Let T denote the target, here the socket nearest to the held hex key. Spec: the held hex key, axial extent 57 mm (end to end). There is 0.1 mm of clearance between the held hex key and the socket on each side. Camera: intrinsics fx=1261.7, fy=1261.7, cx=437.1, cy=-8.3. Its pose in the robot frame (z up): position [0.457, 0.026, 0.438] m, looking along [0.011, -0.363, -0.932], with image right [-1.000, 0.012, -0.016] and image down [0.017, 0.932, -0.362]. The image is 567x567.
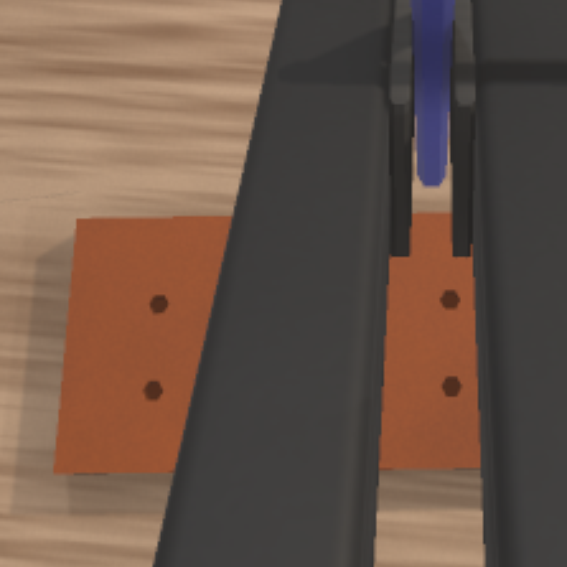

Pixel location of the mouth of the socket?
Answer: [449, 300]
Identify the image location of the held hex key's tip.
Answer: [431, 175]
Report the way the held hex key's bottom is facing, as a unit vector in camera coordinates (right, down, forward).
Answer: [-0.01, 0.39, 0.92]
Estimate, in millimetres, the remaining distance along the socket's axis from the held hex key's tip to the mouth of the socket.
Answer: Unclear when looking along the axis: about 74 to 97 mm. A look from the side would help.
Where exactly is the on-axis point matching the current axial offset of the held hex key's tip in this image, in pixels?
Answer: [444, 191]
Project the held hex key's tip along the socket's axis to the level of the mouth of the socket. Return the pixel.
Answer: [442, 289]
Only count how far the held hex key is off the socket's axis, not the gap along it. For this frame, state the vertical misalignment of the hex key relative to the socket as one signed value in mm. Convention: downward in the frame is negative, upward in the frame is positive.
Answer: +2 mm
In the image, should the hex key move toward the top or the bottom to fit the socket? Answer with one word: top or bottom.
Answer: bottom
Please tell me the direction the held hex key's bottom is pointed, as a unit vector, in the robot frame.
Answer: [0.02, 0.03, -1.00]
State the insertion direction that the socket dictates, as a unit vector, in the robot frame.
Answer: [0.00, 0.00, -1.00]
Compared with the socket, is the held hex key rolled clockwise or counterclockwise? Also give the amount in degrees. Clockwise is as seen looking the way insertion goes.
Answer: Unclear from this view: probably between 13° clockwise and 19° counterclockwise. A closer look or another angle would help.
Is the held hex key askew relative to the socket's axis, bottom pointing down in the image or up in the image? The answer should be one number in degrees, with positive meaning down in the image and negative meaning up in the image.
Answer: 2
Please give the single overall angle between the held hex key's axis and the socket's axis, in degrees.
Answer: 2°
